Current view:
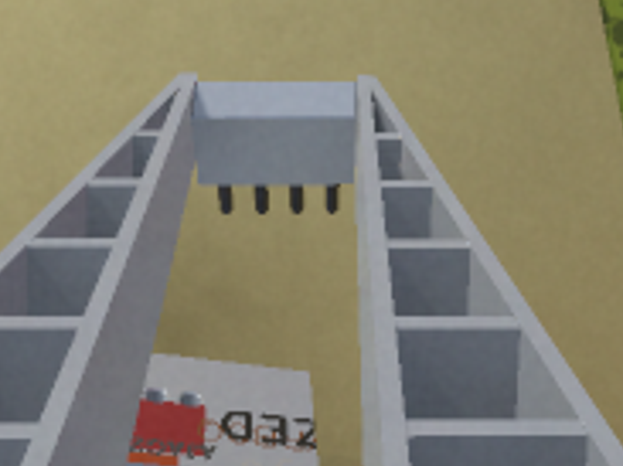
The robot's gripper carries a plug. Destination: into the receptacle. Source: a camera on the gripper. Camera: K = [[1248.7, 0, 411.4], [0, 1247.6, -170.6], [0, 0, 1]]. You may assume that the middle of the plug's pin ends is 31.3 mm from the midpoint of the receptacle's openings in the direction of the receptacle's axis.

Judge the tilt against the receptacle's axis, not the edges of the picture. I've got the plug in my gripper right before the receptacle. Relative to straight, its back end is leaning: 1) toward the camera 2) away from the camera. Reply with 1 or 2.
1
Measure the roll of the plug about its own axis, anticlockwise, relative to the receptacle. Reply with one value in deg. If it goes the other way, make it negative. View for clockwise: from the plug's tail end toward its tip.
-2
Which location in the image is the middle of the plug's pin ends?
[279, 207]
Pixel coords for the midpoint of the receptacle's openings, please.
[138, 393]
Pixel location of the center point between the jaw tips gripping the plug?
[277, 113]
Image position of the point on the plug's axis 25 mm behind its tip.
[274, 103]
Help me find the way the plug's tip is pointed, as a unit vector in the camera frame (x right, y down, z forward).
[-0.05, 0.75, 0.66]
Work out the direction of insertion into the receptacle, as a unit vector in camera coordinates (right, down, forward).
[-0.22, 0.96, 0.15]
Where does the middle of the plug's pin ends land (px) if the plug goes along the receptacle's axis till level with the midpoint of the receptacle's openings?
[236, 401]
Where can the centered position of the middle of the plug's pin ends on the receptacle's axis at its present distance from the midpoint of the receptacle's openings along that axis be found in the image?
[180, 195]
